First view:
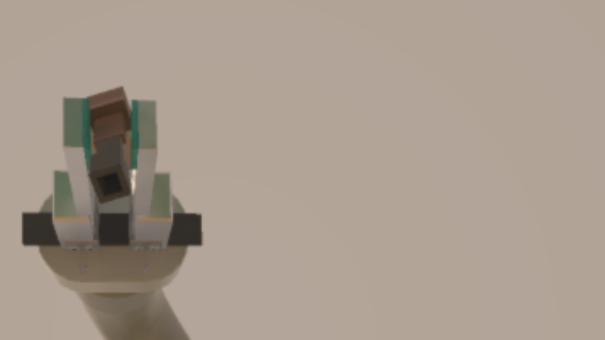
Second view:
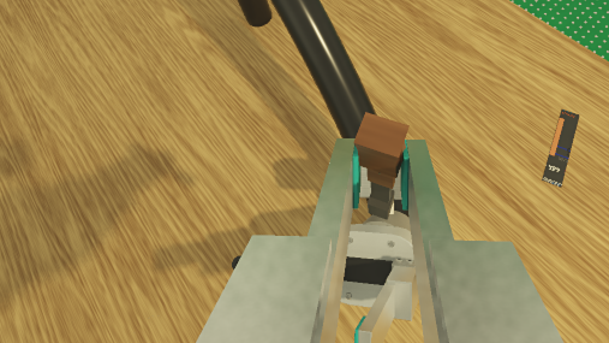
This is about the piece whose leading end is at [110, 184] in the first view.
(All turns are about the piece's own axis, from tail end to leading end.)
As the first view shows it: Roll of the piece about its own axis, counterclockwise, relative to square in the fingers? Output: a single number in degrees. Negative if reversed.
+18
